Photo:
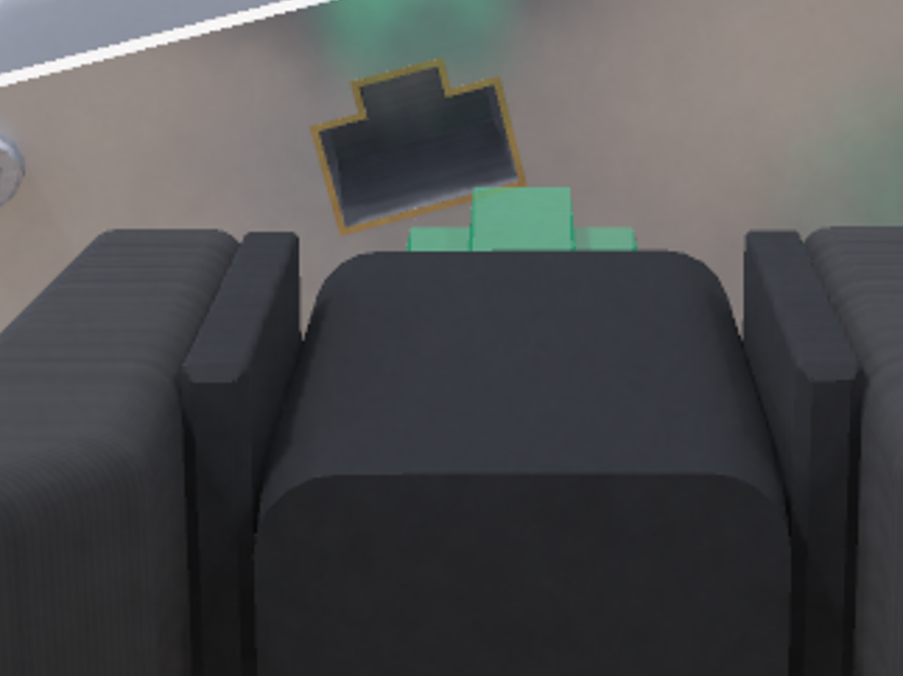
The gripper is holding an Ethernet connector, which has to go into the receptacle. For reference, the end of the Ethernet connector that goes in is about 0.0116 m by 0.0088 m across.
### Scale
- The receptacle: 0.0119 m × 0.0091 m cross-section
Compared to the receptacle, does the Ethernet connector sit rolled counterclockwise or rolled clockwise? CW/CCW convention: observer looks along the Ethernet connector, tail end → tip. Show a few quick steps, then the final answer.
Across its tip, its midline runs from [411, 287] to [632, 286]
Matched to the receptacle, that would run from [415, 311] to [629, 261]
So it's rolled about 14° clockwise
So: clockwise
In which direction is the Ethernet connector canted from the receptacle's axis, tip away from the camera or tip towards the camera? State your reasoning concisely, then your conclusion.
Tip at [522, 286]
30 mm back along its center line: [522, 536]
If it were straight, that would be at [618, 562]
The difference has a component of 50.3 px towards the camera
At about 23.74 px/mm, that's 50.3 / 23.74 = 2.1 mm
Its tail end leans asin(2.1 / 30) = 4° that way, so its tip points away from the camera
So: away
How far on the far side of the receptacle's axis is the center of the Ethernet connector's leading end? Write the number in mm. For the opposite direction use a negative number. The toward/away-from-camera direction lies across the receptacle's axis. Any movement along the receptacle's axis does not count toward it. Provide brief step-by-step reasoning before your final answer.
Tip at [522, 286], receptacle at [419, 156]
Gap along the axis ≈ 28.0 mm
Pushed straight in, it lands at [470, 138]
Its miss has a component of 2.0 px towards the camera
Scale that way ≈ 14.44 px/mm
Offset = 2.0 / 14.44 = 0.1 mm
So: -0.1
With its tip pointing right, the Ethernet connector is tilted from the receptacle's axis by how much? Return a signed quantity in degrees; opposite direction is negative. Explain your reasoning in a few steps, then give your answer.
Tip at [522, 286]
30 mm back along its center line: [522, 536]
If it were straight, that would be at [618, 562]
The difference has a component of 83.9 px left
At about 26.42 px/mm, that's 83.9 / 26.42 = 3.2 mm
Its tail end leans asin(3.2 / 30) = 6° that way, so its tip points right
So: 6
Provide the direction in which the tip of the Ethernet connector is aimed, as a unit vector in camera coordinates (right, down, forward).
[-0.01, -0.20, 0.98]
